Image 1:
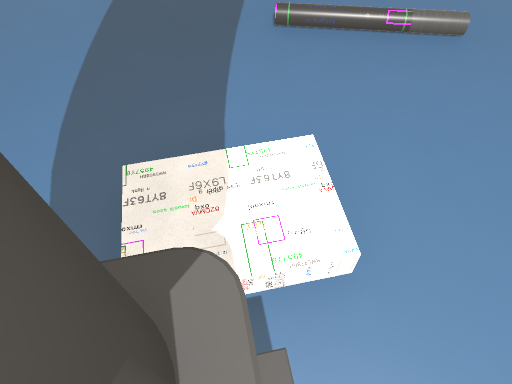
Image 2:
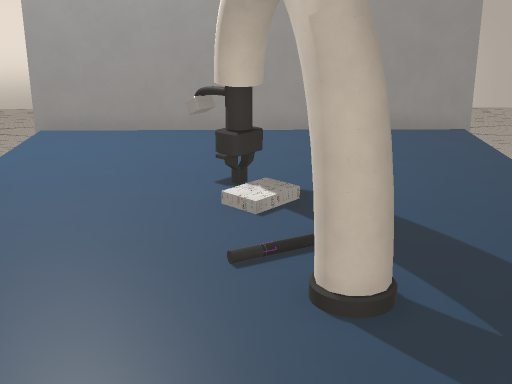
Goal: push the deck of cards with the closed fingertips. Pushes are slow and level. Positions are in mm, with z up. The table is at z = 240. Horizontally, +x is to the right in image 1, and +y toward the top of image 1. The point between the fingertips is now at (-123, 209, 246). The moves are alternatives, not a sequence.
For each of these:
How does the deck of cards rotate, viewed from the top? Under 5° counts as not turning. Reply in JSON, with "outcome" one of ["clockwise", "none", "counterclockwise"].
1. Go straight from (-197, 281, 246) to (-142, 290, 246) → {"outcome": "none"}
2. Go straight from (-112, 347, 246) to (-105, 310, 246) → {"outcome": "none"}
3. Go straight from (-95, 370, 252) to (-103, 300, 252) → {"outcome": "none"}
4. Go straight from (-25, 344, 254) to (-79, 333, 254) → {"outcome": "counterclockwise"}
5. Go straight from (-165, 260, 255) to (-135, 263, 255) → {"outcome": "counterclockwise"}
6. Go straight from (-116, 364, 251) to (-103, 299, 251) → {"outcome": "none"}
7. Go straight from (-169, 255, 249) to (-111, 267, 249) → {"outcome": "counterclockwise"}
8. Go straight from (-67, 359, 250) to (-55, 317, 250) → {"outcome": "clockwise"}
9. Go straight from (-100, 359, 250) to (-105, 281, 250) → {"outcome": "none"}
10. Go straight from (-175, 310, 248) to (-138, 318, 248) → {"outcome": "clockwise"}
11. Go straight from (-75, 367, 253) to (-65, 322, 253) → {"outcome": "clockwise"}
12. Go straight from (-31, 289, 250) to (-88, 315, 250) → {"outcome": "counterclockwise"}
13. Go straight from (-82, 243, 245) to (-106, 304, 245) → {"outcome": "none"}
